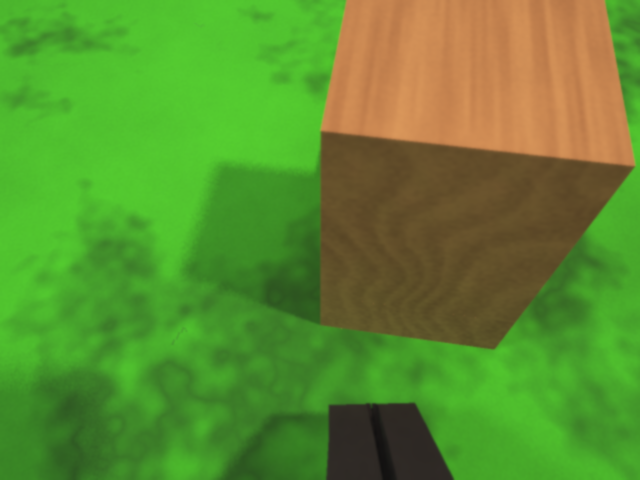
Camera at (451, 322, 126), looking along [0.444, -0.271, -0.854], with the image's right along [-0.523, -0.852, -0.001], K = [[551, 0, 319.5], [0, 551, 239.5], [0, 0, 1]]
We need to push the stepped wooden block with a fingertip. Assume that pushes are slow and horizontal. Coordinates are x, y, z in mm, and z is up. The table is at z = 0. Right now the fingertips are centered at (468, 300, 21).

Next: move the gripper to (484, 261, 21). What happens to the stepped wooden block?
It slides, and turns counterclockwise by about 15° (seen from above).

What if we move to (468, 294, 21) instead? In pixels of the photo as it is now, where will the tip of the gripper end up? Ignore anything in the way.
(397, 394)

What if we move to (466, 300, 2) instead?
(371, 446)
